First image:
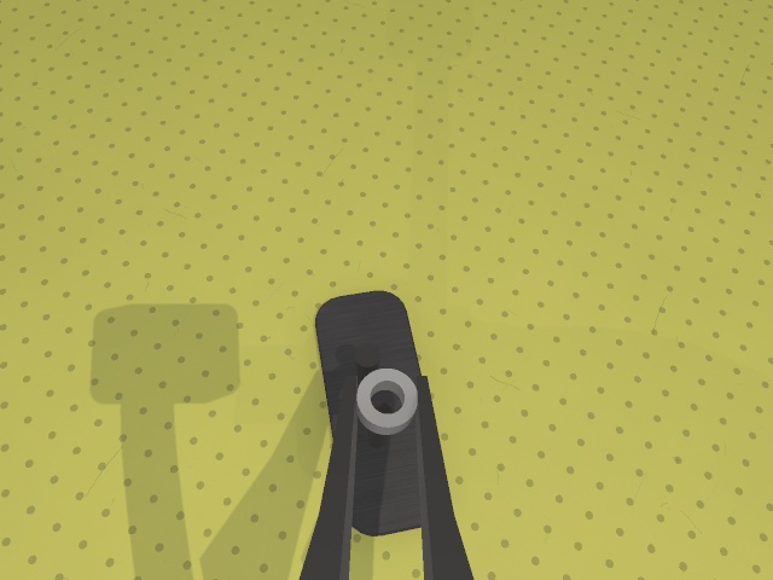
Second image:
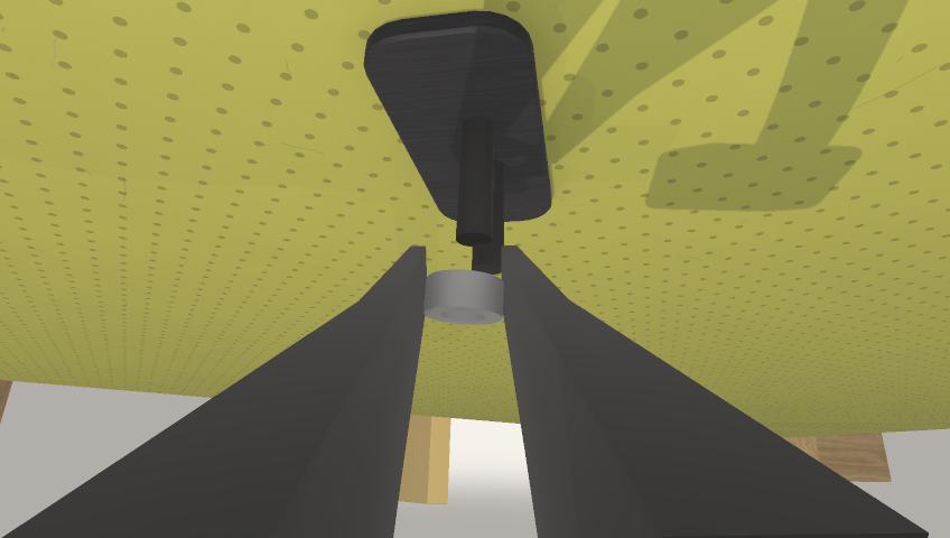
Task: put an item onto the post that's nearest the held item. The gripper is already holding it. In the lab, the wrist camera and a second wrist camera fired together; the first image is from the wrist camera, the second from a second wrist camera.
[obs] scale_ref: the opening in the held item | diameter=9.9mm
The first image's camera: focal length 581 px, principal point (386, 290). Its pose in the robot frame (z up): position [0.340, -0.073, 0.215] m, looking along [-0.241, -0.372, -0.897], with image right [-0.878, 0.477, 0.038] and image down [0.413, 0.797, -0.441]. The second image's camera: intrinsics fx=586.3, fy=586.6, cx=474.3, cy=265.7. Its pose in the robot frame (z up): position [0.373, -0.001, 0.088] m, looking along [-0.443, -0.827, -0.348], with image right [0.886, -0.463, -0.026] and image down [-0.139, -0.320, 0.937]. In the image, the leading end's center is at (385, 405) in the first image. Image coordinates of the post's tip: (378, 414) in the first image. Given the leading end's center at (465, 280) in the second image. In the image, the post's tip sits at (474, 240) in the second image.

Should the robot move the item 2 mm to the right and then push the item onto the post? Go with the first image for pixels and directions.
No. That move goes the wrong way. Tilt the item's back end 2° to the left and 3° toward the bottom of the picture, pivoting on its leading end. Move the item 2 mm to the left. Then push it straight on.
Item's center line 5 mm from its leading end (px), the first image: (386, 400)
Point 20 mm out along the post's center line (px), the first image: (380, 396)
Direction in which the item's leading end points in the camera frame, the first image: [-0.08, 0.48, 0.87]
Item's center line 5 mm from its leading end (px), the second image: (463, 302)
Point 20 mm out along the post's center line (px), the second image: (471, 324)
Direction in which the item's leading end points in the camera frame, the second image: [0.07, -0.95, 0.30]
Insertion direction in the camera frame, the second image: [0.03, -0.94, 0.35]
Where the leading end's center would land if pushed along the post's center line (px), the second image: (466, 239)
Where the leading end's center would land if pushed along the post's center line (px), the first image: (384, 414)
